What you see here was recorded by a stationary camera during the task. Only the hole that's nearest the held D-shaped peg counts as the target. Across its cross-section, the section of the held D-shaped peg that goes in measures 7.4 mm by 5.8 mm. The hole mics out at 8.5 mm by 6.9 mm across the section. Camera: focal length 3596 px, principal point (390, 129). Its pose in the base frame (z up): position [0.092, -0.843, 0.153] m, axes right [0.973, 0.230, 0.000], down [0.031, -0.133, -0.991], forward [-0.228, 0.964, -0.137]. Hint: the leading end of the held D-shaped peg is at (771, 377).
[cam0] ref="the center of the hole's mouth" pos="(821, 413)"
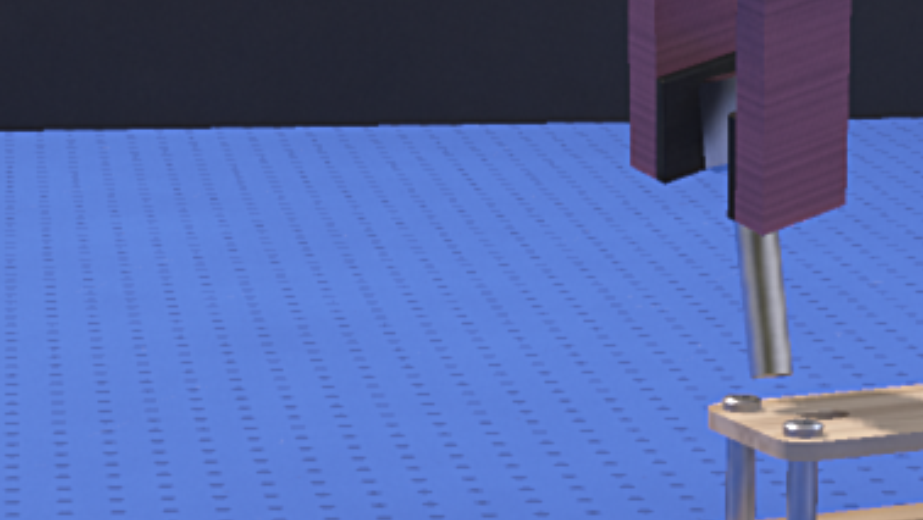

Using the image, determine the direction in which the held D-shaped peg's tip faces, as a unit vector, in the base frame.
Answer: [0.14, -0.21, -0.97]
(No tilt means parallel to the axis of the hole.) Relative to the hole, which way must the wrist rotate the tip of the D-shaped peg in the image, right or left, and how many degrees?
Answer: Left, 7 degrees
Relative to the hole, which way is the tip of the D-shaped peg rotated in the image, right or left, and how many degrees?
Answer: Right, 7 degrees
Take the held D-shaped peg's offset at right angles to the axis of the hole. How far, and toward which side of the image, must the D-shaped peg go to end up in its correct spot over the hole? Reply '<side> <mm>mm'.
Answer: right 8.3mm
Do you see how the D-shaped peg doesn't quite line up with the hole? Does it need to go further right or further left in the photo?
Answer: It needs to go further right.
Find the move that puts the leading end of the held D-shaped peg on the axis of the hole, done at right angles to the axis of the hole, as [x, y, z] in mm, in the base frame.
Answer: [8.7, -2.4, 0.0]
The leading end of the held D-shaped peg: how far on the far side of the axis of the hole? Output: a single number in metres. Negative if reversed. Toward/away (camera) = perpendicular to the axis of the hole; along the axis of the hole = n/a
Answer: 0.0034
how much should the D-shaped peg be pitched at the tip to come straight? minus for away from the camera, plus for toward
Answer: -13°
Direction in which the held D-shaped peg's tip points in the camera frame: [0.09, 0.99, -0.10]
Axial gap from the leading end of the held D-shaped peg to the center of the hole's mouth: 0.0052 m
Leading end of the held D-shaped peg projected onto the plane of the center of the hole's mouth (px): (771, 408)
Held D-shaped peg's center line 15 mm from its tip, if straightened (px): (773, 289)
